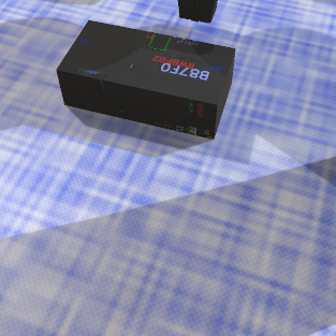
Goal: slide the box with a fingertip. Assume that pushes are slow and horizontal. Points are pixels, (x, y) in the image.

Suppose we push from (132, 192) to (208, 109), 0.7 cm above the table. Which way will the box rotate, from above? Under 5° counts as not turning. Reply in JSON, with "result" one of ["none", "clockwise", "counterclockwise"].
{"result": "counterclockwise"}
